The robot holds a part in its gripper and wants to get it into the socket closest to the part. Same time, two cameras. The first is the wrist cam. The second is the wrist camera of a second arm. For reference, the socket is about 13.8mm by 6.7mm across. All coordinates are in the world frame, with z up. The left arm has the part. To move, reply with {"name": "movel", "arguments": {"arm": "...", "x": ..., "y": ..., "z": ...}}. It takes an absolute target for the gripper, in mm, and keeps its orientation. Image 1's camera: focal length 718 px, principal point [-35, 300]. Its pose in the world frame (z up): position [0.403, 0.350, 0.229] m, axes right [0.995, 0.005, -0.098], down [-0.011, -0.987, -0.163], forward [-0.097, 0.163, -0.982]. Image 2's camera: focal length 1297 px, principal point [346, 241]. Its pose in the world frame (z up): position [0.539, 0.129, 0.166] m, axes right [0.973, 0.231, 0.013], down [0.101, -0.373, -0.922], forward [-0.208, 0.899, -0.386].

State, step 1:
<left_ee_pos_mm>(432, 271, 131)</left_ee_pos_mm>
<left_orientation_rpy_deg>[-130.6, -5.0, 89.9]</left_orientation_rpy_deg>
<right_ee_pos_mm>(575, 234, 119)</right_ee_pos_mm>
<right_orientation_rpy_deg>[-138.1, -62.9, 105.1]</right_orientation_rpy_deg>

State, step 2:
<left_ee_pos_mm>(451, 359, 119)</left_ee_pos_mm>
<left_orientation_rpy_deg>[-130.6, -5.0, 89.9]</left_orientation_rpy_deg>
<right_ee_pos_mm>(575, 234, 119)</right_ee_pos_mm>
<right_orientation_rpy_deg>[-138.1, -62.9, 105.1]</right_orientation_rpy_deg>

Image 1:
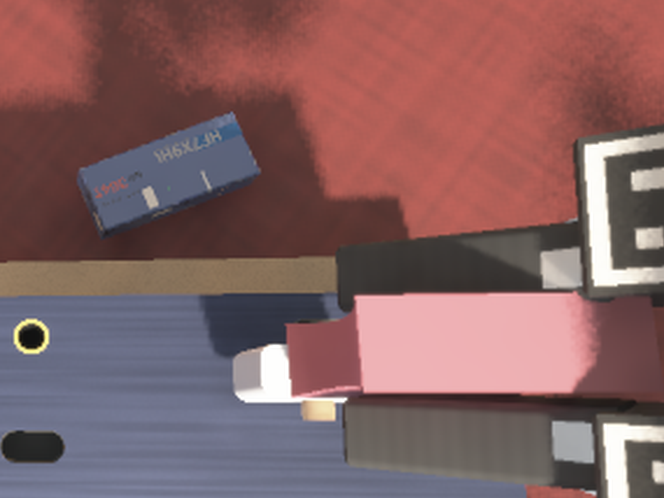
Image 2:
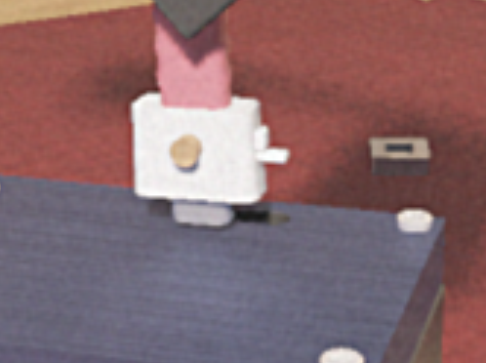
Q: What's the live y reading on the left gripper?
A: 359

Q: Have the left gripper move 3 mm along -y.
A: {"name": "movel", "arguments": {"arm": "left", "x": 451, "y": 356, "z": 119}}
